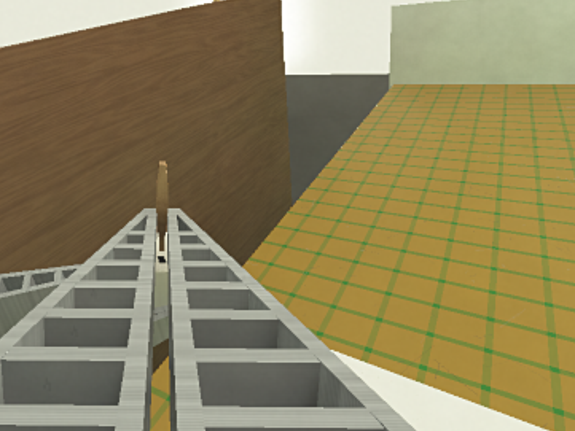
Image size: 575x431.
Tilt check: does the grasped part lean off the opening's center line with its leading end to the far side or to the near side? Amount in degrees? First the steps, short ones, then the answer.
If it were straight, the grasped part would be seen about 60° from end-on
It's seen about 67° from end-on
Its rear end leans 67 - 60 = 7° to the far side, so its leading end points to the near side
Final answer: 7° to the near side
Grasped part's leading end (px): [161, 248]
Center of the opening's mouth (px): [161, 259]
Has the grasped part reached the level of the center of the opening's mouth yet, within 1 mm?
No
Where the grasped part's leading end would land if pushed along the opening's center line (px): [161, 259]
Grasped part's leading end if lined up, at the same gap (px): [162, 248]
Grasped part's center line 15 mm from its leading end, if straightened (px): [163, 203]
